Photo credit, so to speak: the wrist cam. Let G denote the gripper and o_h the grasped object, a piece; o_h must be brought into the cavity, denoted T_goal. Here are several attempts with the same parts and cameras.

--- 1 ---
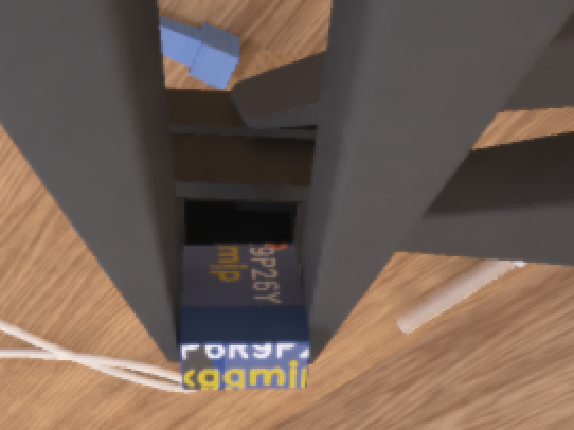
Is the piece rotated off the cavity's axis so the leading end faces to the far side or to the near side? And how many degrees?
far side, 7 deg

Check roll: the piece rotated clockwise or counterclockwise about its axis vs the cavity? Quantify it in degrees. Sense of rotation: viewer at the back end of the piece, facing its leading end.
counterclockwise, 1 deg

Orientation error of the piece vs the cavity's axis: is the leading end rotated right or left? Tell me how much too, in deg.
left, 3 deg

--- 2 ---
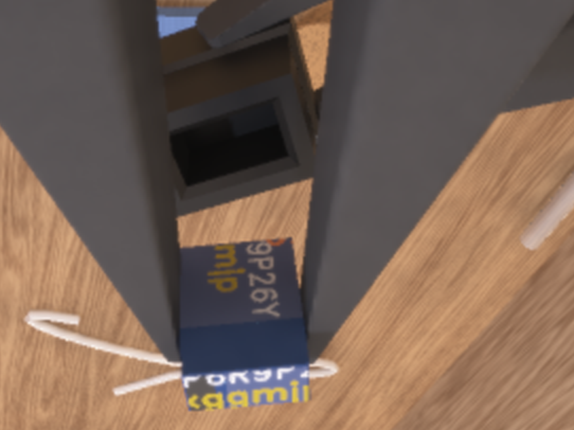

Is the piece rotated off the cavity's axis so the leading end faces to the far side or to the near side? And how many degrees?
near side, 6 deg

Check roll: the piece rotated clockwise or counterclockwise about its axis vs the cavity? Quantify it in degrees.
clockwise, 14 deg

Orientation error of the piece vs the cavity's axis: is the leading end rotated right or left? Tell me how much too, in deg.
left, 3 deg

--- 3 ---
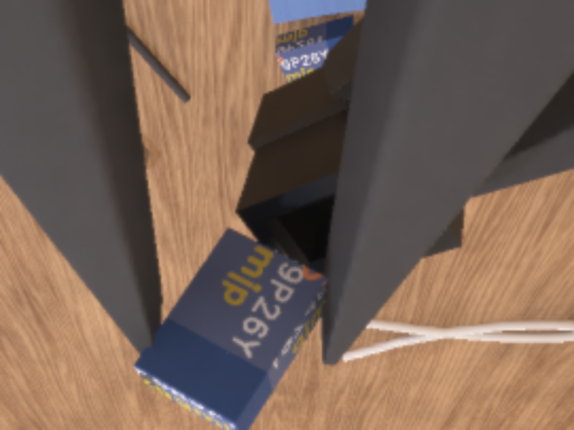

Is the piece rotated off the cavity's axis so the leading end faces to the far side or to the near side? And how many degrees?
near side, 20 deg

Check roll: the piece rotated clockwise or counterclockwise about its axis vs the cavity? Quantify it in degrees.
clockwise, 34 deg

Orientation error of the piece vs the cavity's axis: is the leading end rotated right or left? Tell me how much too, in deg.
right, 18 deg

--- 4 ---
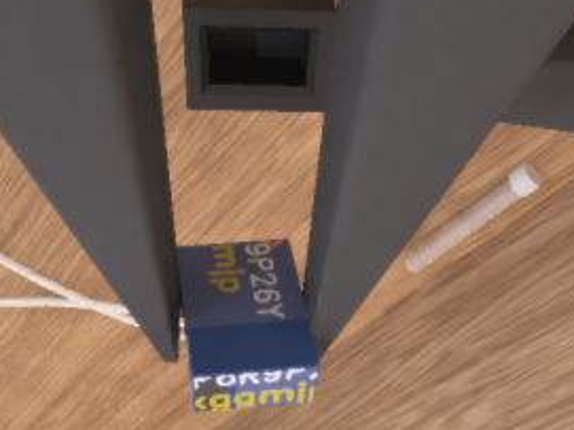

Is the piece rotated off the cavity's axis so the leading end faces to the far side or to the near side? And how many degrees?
near side, 6 deg

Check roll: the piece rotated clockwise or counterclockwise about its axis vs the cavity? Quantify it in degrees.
0 deg

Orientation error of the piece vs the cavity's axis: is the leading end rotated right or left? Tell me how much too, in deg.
left, 8 deg

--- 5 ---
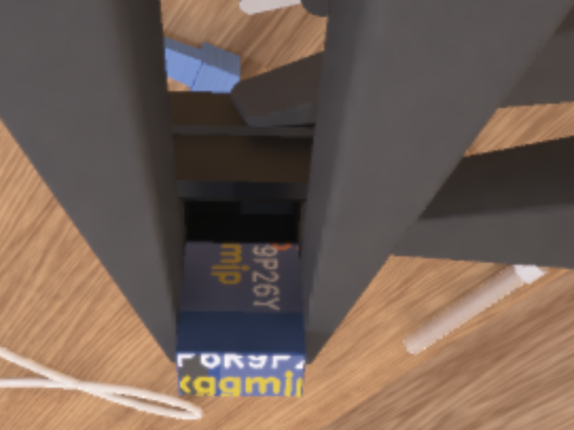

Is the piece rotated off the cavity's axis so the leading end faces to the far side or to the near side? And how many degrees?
0 deg

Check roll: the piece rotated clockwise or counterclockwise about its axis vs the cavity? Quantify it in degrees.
0 deg

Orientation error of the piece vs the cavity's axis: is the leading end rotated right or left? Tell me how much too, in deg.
0 deg

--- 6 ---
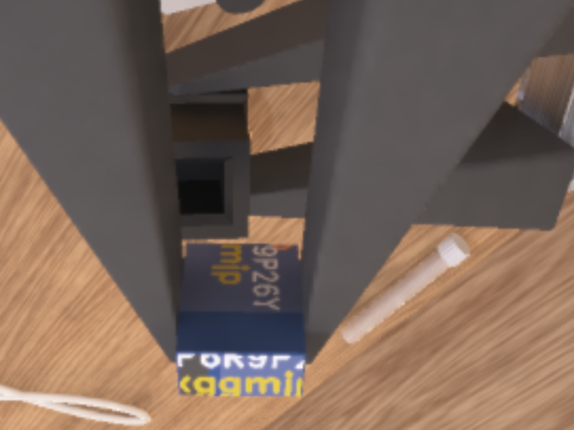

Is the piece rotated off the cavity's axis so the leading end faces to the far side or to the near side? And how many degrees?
near side, 1 deg

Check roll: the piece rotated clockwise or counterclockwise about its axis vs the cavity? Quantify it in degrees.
0 deg

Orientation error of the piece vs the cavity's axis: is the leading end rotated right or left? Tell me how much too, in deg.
right, 6 deg

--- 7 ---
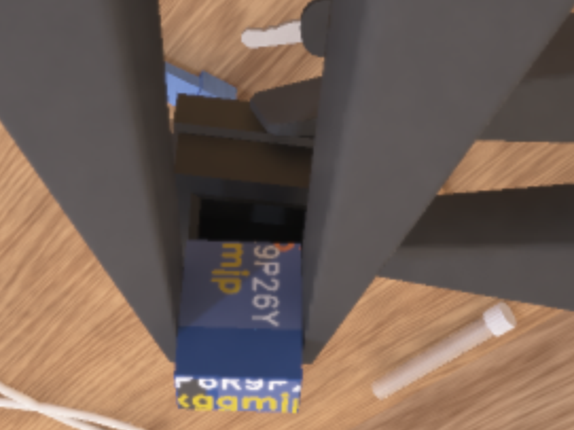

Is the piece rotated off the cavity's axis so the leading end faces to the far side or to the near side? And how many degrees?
near side, 14 deg

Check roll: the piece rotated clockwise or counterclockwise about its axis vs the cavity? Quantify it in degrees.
counterclockwise, 6 deg

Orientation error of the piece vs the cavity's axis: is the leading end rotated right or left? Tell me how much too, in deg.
right, 2 deg

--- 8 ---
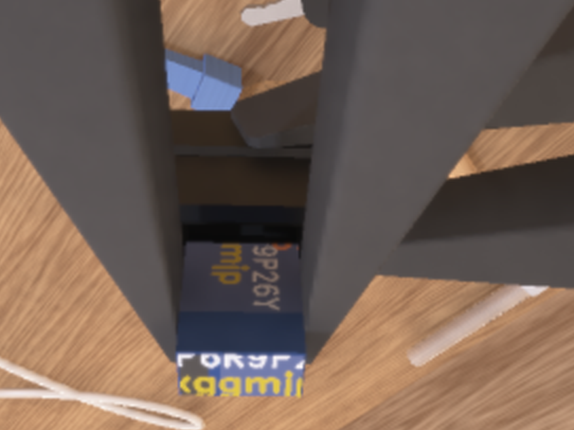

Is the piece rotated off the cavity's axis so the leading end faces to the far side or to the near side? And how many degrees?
0 deg

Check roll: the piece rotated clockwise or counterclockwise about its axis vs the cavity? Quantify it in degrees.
0 deg

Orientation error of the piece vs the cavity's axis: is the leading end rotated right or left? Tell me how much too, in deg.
0 deg
